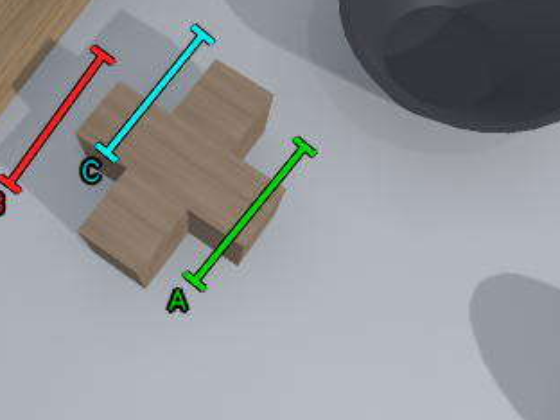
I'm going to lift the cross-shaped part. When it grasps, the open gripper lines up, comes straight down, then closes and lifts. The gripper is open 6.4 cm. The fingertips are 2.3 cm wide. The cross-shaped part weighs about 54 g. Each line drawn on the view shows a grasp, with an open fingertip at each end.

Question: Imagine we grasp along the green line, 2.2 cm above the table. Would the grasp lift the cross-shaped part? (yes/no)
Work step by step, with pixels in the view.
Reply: Open fingertips: (194, 281) and (304, 146)
Way in: clear.
The fingers overlap it by 0.5 cm from their tips.
Width at the pads: 2.6 cm
Once gripped, the pads press on it head-on.
Weight: about 54 g
Center of mass: (180, 176), 2.9 cm horizontally from the middle of where it's gripped
The pads can hold that.
Answer: yes
